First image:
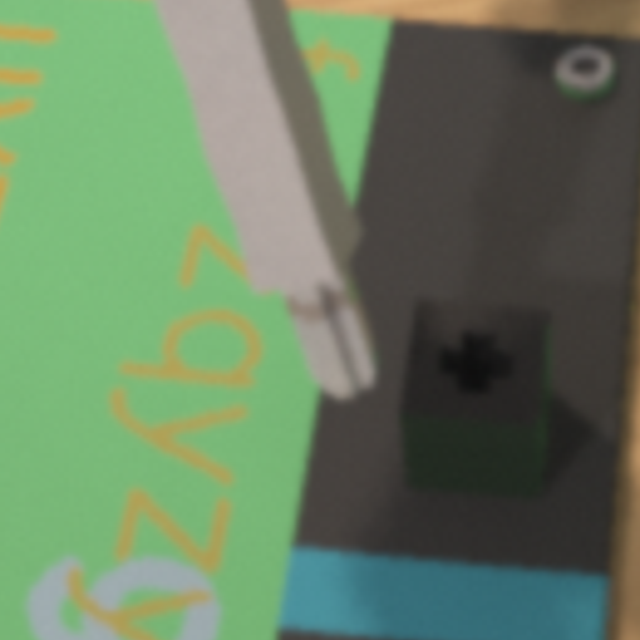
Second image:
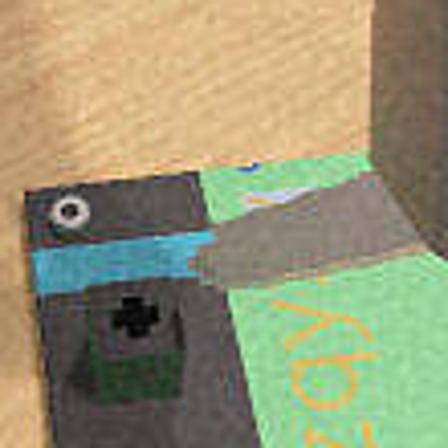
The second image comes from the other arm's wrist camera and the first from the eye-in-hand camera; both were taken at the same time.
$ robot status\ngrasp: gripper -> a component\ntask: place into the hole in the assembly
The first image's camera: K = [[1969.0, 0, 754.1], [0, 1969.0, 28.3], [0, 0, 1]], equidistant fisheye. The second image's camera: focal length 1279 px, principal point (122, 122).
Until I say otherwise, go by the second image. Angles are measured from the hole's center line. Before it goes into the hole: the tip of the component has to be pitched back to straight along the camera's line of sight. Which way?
Toward the lens
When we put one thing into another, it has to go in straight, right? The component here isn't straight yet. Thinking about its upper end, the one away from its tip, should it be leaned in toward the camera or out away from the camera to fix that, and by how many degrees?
Out away from the camera, 23 degrees.
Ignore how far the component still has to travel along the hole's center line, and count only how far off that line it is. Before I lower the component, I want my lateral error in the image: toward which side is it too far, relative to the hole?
The right.
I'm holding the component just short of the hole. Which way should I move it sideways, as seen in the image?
Left.
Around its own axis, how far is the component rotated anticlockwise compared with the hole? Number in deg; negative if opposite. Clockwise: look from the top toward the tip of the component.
1
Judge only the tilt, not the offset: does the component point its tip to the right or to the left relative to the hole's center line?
left
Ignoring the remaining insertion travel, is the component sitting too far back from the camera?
Yes.
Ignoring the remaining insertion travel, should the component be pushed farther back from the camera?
No.
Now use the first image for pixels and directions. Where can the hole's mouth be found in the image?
(476, 361)
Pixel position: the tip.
(351, 385)
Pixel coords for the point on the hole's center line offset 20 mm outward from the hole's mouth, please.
(468, 186)
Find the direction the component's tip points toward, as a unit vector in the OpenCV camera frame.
[0.21, 0.92, 0.34]
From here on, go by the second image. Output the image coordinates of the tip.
(201, 266)
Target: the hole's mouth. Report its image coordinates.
(135, 316)
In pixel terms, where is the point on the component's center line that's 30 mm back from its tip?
(342, 228)
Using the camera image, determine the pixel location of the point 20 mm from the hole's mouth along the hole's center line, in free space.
(138, 213)
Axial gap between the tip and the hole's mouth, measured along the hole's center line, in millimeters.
2.0 mm
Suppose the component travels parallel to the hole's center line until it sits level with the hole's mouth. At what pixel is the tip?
(200, 276)
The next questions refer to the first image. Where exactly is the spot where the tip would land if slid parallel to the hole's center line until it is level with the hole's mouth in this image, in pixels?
(353, 401)
